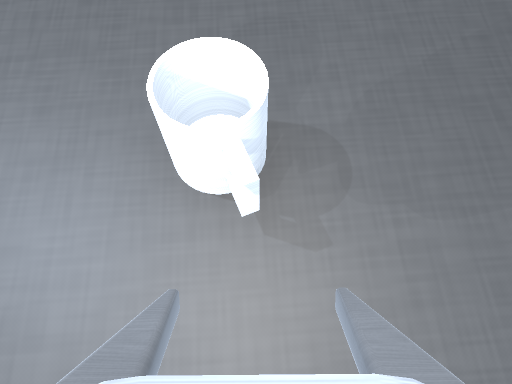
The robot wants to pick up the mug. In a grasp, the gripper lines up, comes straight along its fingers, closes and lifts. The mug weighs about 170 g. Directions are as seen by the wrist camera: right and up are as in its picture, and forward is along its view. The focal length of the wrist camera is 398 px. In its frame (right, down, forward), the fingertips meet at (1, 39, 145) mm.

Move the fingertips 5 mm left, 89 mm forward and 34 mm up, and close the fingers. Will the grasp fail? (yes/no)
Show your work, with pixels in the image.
Open fingertips: (200, 201) and (296, 200)
Their height above the table: 42 mm
Way in: clear.
The fingers overlap it by 6 mm from their tips.
They only catch its edge, so the first finger pushes it aside.
Answer: yes
